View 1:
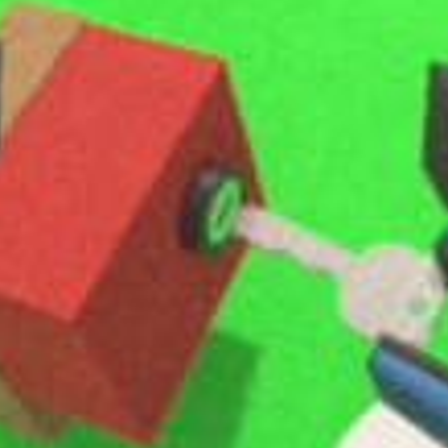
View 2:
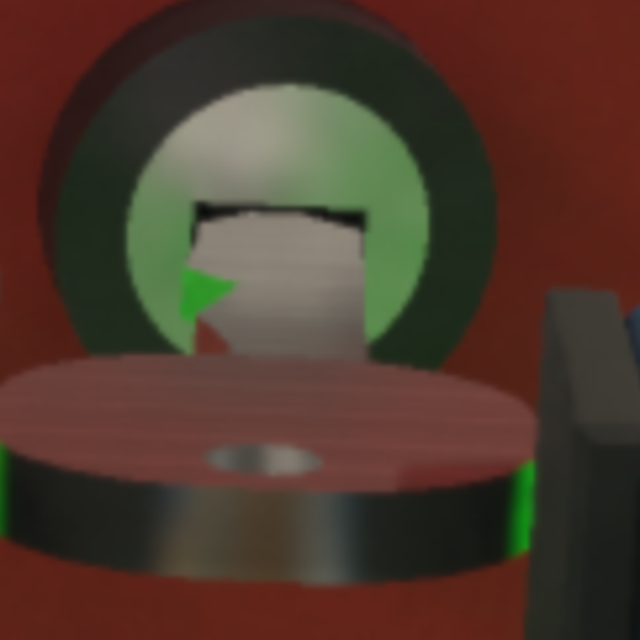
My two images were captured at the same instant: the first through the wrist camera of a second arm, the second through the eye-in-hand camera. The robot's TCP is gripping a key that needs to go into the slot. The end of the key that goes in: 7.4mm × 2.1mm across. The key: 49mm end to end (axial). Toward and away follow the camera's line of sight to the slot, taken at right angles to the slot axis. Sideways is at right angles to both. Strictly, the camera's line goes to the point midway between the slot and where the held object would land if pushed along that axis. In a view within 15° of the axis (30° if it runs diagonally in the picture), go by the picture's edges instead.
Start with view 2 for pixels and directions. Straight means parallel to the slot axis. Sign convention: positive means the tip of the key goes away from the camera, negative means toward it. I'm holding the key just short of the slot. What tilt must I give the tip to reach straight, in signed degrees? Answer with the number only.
-9
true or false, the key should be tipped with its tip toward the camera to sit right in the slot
true
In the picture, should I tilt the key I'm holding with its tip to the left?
Yes
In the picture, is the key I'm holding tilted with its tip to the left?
No
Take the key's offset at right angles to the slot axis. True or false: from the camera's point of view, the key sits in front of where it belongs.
True
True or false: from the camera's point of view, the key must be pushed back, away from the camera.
True
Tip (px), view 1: (233, 216)
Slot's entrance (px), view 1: (224, 211)
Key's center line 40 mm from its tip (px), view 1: (396, 298)
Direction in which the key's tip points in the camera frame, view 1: [-0.82, -0.27, 0.50]
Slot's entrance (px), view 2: (278, 232)
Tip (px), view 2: (275, 238)
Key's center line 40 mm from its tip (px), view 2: (262, 468)
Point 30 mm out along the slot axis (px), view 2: (405, 451)
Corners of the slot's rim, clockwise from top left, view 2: (193, 201), (368, 209), (362, 263), (188, 256)
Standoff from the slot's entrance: 3 mm
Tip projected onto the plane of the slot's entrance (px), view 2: (265, 220)
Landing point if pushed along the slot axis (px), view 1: (222, 213)
